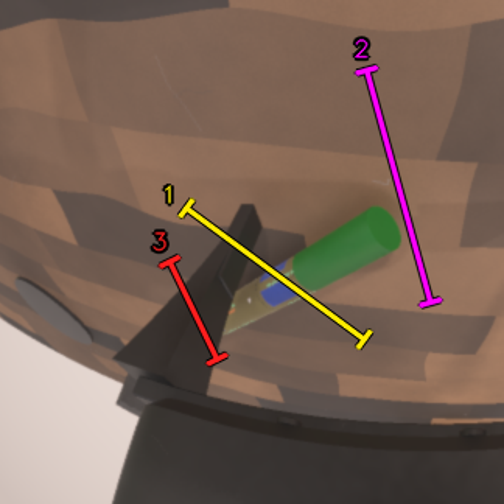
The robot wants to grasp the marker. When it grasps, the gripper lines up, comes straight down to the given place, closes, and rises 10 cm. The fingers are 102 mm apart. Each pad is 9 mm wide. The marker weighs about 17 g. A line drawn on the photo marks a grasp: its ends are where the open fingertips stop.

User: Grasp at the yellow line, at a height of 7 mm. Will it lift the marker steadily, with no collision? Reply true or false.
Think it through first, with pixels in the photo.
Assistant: Open fingertips: (186, 208) and (364, 339)
Way in: clear.
The fingers overlap it by 9 mm from their tips.
Width at the pads: 16 mm
Once gripped, the pads press on it head-on.
Weight: about 17 g
Center of mass: (268, 293), 10 mm horizontally from the middle of where it's gripped
The pads can hold that.
Answer: true
